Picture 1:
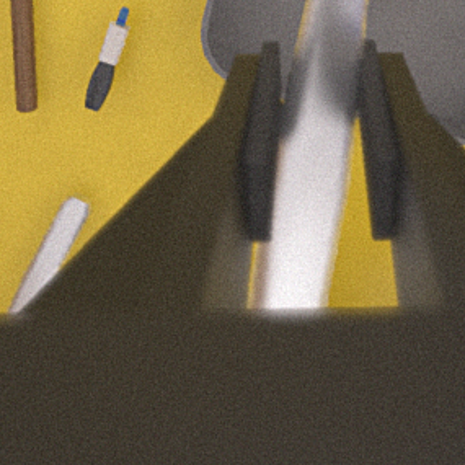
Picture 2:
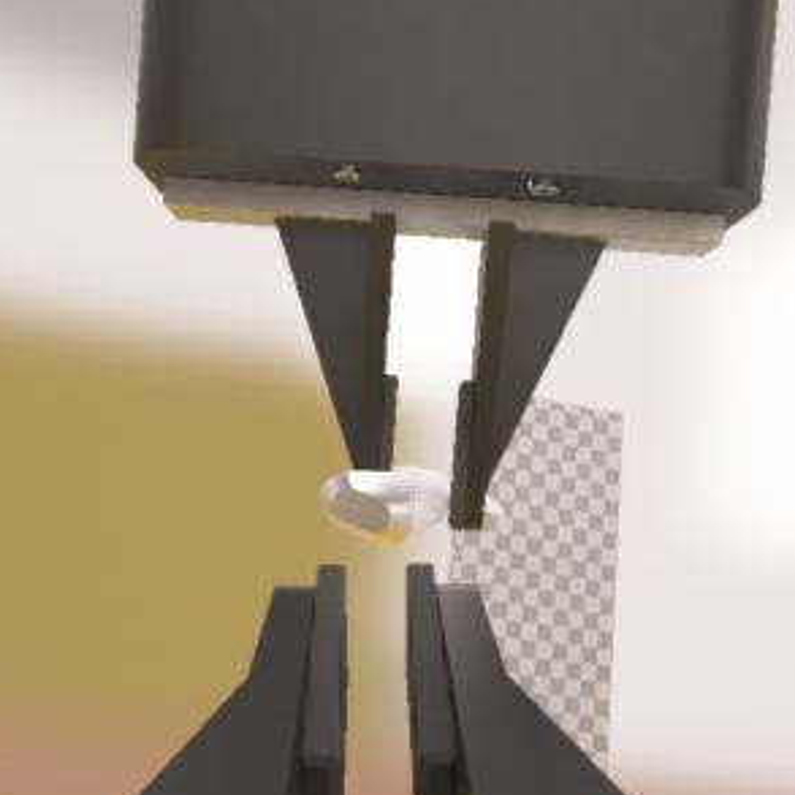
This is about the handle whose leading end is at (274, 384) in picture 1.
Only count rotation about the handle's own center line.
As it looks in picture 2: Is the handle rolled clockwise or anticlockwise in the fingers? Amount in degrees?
clockwise, 19°
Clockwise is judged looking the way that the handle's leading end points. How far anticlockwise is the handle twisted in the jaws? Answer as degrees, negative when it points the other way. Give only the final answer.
19
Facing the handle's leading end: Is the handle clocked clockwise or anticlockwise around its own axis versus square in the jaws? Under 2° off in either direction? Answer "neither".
clockwise
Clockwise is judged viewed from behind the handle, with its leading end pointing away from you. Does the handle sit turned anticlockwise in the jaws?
yes
